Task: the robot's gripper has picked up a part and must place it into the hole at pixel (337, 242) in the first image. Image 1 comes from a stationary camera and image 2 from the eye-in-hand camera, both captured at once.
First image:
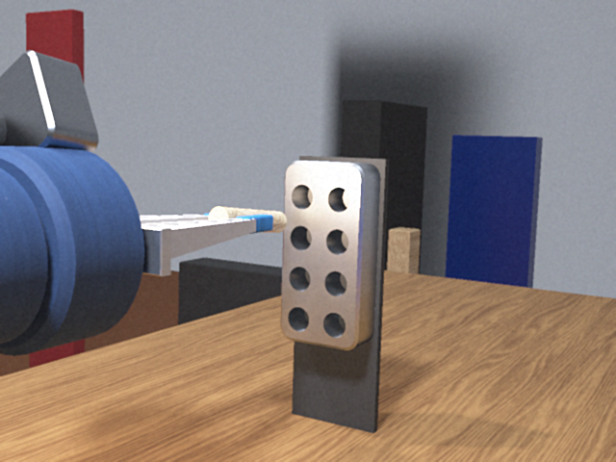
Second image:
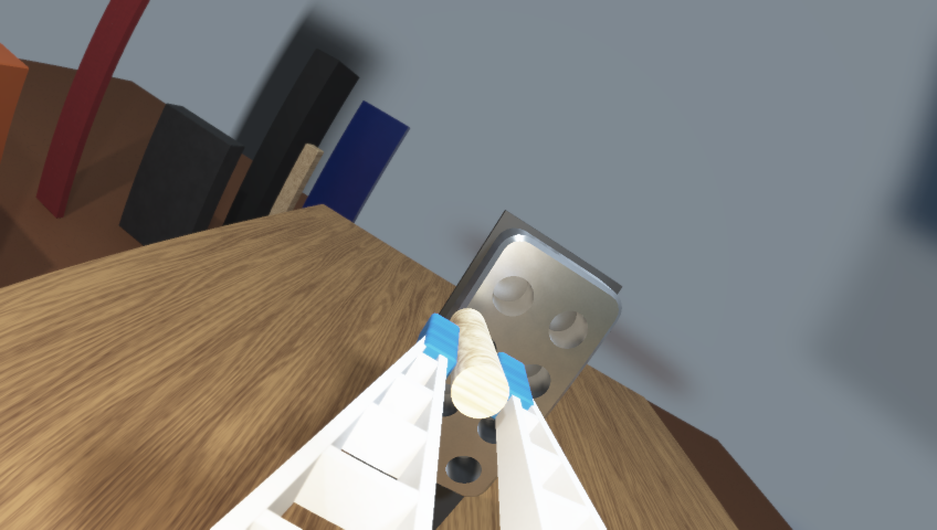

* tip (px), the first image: (277,222)
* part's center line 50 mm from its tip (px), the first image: (225,219)
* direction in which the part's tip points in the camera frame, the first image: [0.50, 0.02, 0.87]
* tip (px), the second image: (467,326)
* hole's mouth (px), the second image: (531,381)
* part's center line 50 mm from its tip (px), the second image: (478,381)
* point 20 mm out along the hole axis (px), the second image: (538,408)
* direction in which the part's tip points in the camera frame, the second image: [-0.07, -0.10, 0.99]
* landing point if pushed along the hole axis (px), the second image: (467,316)
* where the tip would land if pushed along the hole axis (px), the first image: (287,220)
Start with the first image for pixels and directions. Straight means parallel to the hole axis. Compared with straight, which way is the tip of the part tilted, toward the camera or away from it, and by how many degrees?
Away from the camera, 1.7°
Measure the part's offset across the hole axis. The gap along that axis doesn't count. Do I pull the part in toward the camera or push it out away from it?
Pull it in toward the camera, 30.2 mm.
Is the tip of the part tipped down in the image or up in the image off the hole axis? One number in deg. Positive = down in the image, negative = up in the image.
5.7
